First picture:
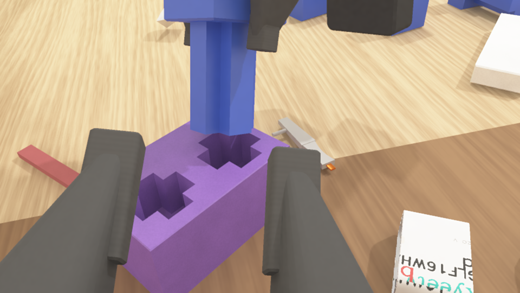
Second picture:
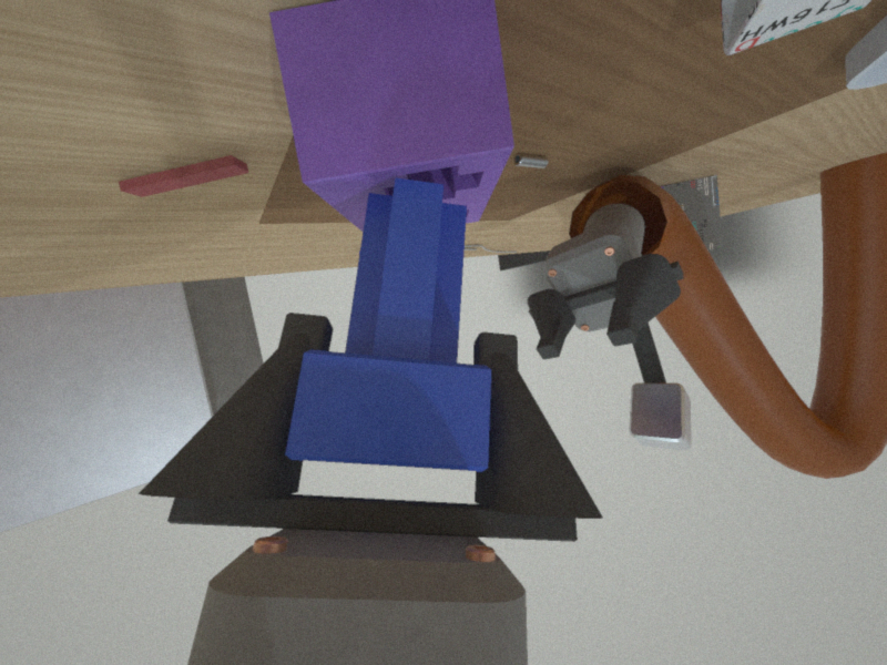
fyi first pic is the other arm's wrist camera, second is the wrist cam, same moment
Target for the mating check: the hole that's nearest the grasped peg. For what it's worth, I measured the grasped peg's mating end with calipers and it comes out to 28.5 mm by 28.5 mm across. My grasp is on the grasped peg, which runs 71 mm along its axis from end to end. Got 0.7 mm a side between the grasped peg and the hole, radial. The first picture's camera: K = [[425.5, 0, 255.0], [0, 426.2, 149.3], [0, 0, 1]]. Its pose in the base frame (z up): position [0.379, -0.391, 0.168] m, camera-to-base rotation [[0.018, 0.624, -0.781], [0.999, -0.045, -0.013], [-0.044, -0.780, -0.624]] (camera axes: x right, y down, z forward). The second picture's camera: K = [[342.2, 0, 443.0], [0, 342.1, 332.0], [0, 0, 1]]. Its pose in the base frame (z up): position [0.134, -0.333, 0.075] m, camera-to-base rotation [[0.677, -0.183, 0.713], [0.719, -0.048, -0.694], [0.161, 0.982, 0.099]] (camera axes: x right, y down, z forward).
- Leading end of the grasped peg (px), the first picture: (222, 128)
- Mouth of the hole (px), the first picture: (229, 147)
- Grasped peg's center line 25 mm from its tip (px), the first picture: (223, 76)
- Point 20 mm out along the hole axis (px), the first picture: (225, 113)
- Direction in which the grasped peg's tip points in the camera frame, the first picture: [-0.04, 0.97, 0.25]
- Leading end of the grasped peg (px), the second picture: (417, 212)
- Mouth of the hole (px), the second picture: (433, 187)
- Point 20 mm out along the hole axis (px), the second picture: (444, 252)
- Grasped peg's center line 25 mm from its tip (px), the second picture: (409, 287)
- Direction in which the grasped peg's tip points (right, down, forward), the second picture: [0.07, -0.96, 0.26]
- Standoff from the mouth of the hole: 0.0072 m
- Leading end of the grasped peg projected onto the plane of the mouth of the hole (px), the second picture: (413, 188)
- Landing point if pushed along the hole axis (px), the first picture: (223, 140)

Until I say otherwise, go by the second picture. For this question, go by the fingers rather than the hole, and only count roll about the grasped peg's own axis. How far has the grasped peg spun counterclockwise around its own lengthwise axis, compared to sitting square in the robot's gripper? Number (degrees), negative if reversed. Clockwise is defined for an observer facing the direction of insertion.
0.0

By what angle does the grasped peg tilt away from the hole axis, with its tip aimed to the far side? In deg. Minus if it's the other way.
+21.4

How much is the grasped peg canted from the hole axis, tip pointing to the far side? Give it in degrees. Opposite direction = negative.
+21.4

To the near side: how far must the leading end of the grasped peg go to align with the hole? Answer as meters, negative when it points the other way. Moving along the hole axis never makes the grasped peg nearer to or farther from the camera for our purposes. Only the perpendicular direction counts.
-0.0023

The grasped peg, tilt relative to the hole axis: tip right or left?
Right

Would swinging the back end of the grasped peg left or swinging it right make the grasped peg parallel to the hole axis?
Right

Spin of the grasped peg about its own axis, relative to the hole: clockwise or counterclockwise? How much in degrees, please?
7.2° clockwise

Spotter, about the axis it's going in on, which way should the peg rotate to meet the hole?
Counterclockwise

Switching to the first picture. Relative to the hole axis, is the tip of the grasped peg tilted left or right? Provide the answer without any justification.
Left

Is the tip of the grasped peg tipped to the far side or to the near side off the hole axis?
Near side

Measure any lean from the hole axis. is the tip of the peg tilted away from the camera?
no

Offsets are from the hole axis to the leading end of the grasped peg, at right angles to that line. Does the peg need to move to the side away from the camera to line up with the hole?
No

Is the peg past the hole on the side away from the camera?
Yes
